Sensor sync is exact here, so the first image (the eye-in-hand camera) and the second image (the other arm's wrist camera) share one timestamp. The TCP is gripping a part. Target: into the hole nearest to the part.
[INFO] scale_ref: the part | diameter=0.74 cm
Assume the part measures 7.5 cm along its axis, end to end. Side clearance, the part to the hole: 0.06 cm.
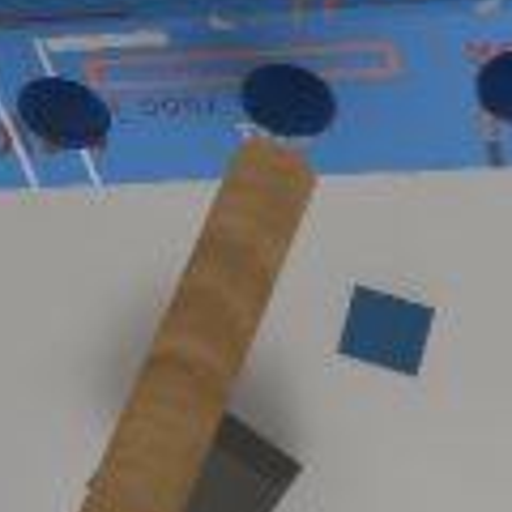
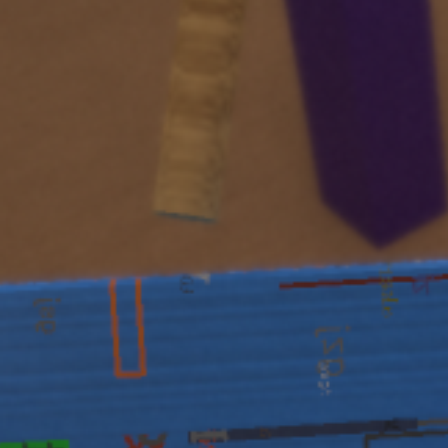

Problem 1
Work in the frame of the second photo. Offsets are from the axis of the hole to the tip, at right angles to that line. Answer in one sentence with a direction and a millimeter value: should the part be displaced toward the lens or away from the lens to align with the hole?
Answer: It should be displaced 1.4 mm toward the lens.

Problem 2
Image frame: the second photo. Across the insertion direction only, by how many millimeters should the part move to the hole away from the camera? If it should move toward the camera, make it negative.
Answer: -1.4 mm

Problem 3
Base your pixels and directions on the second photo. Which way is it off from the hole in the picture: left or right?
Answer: Right

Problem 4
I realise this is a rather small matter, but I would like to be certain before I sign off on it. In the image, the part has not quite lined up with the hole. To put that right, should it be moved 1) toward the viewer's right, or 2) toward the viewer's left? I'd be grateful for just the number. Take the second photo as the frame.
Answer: 2

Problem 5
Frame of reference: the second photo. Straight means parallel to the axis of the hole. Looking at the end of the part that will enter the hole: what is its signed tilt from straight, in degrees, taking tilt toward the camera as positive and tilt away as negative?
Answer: 3°

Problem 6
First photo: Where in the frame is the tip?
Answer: (276, 167)

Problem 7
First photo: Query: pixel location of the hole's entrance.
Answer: (288, 102)

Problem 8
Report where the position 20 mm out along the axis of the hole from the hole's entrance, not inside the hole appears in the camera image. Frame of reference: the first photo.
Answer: (246, 268)

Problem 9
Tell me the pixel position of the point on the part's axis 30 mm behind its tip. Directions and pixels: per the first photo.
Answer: (155, 455)

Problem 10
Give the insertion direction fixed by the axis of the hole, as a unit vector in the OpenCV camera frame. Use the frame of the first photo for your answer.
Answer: [0.12, -0.80, 0.58]

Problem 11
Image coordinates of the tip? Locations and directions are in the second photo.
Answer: (185, 217)

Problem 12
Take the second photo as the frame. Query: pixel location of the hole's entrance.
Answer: (183, 274)

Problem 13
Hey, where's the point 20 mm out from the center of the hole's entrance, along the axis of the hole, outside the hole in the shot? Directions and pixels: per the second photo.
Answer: (172, 97)

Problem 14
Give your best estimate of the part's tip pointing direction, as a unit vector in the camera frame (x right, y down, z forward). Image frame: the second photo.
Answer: [-0.12, 0.99, -0.06]

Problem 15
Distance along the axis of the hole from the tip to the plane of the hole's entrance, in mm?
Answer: 6.5 mm

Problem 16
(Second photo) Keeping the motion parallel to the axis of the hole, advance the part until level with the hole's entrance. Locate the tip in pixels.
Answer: (188, 274)

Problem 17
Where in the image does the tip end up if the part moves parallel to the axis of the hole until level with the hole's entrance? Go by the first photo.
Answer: (288, 115)

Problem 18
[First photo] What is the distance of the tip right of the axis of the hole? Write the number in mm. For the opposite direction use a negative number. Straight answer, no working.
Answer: 0.3
